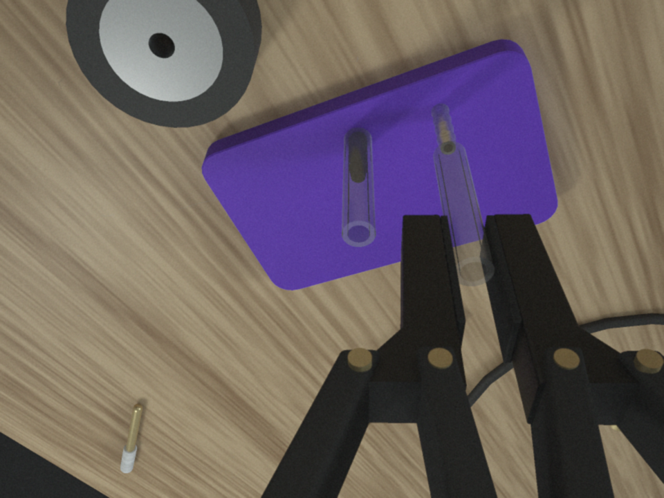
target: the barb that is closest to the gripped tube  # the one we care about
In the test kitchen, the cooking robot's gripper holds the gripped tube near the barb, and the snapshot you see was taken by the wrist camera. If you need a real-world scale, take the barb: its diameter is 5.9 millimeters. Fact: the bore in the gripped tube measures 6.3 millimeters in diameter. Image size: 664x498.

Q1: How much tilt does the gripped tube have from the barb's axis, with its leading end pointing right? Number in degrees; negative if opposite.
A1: 0.4
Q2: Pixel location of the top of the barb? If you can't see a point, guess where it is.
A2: [448, 148]
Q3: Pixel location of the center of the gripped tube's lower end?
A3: [449, 154]
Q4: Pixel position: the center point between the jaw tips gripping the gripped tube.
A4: [463, 235]
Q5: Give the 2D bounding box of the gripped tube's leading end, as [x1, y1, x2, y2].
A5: [433, 140, 465, 168]
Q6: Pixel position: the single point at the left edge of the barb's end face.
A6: [440, 150]
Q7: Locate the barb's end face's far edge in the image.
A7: [449, 154]
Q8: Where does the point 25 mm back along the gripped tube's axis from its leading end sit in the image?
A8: [459, 205]
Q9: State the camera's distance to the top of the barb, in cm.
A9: 18.7 cm
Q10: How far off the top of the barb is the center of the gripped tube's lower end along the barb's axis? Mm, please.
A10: 3.6 mm
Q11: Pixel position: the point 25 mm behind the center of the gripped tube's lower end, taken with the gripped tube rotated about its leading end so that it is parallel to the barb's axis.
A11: [460, 205]
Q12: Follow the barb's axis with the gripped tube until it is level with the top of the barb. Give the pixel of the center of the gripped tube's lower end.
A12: [447, 148]
